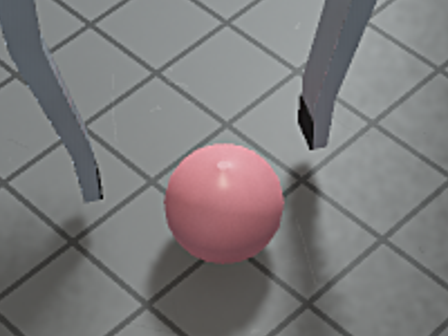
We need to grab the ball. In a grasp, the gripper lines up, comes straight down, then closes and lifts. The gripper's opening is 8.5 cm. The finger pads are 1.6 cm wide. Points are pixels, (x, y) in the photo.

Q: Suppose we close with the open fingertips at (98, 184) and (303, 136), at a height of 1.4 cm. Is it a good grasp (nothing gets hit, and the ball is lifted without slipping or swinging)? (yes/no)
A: no
